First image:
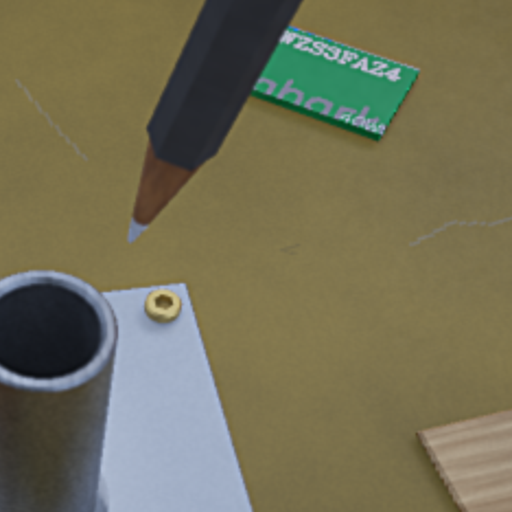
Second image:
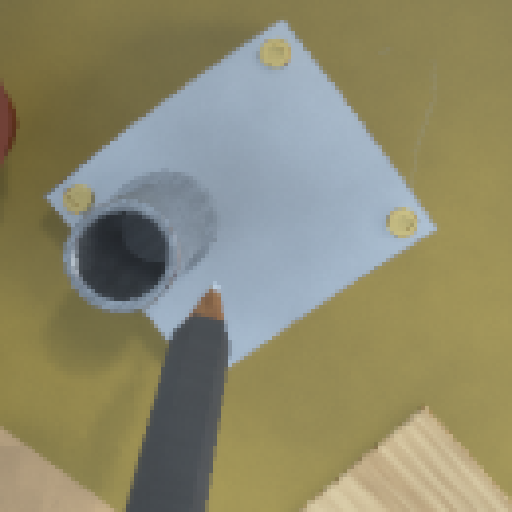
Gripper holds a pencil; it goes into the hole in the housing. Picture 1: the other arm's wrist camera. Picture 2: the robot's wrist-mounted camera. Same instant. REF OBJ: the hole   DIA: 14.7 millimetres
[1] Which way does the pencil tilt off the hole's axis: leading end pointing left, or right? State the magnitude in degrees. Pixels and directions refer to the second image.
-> right, 1°

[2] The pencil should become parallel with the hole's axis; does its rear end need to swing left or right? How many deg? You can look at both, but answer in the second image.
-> right, 1°

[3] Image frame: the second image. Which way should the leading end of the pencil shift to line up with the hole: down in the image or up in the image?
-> up

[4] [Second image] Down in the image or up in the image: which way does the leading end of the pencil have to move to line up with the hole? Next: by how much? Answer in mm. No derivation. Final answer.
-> up, 5.1 mm

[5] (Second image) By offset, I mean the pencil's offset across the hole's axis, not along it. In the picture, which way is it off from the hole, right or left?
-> right

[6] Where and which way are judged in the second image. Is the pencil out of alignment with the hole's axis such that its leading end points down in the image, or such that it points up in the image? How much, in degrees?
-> up, 13°
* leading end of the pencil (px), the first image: [130, 239]
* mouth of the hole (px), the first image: [41, 326]
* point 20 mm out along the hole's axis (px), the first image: [46, 213]
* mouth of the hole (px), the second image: [121, 257]
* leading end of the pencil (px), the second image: [214, 284]
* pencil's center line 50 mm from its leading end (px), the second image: [174, 466]
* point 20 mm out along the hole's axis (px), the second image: [95, 278]
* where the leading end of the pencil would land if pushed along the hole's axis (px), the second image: [216, 281]
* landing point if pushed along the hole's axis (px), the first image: [128, 258]

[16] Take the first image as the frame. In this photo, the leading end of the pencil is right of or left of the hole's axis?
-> right
